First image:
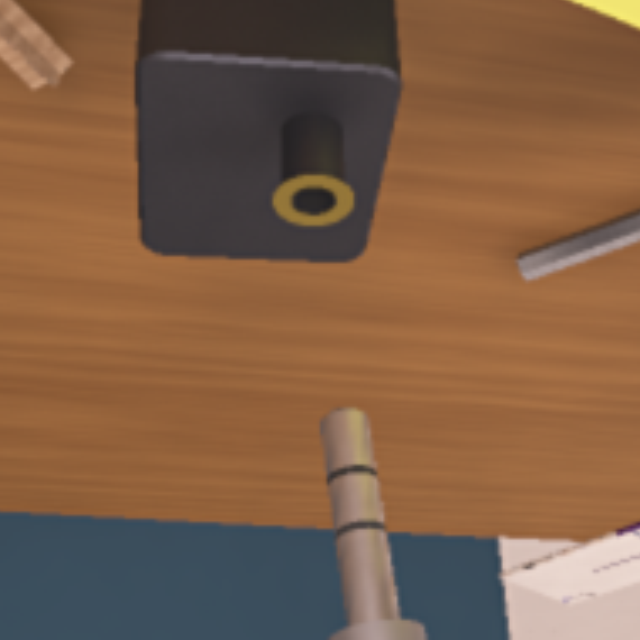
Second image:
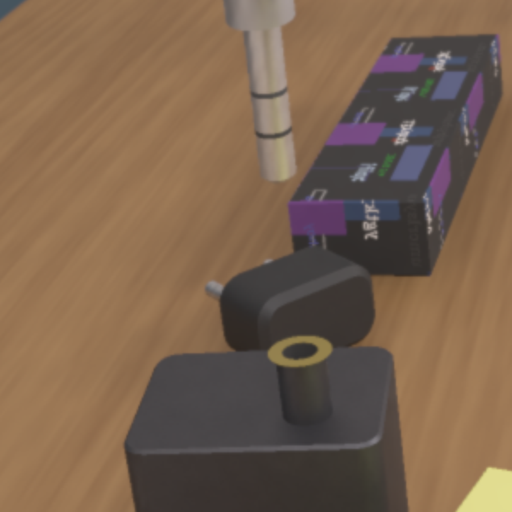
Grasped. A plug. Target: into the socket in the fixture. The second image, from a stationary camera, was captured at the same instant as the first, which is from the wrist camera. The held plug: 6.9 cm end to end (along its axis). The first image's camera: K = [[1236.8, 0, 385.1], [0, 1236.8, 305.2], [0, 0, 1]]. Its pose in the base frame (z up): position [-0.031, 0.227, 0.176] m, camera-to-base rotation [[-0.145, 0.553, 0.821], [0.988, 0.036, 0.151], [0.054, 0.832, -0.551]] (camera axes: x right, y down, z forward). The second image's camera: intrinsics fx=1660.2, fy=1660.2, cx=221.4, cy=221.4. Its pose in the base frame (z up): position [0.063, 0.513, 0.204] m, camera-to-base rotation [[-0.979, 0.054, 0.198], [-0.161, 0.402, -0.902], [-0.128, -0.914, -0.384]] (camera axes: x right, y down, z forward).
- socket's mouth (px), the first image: (313, 200)
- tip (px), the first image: (342, 415)
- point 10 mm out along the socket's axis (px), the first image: (315, 256)
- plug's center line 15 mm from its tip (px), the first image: (358, 520)
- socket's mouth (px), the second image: (300, 351)
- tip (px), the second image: (278, 177)
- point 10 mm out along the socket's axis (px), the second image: (294, 302)
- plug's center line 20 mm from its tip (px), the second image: (266, 72)
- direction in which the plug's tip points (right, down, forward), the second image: [0.12, 0.87, 0.47]
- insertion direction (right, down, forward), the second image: [0.13, 0.91, 0.38]
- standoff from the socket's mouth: 35.9 mm
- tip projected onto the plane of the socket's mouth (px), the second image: (301, 358)
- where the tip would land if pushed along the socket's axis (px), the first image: (334, 199)
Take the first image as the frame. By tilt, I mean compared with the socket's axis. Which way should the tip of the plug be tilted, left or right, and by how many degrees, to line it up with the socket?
Right, 5.4 degrees
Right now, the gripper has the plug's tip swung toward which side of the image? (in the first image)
Left
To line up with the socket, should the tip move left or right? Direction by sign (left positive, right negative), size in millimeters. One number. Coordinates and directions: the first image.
3.0
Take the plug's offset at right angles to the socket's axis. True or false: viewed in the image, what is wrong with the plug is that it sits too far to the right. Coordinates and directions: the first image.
True
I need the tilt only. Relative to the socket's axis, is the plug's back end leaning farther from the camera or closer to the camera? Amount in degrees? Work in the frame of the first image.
0.7° closer
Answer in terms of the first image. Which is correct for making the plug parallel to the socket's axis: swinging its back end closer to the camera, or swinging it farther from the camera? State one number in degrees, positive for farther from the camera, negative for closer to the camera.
0.7
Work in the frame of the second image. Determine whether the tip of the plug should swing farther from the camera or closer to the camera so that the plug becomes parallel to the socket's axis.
closer
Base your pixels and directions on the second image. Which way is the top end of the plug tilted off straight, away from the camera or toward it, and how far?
Toward the camera, 5.5 degrees
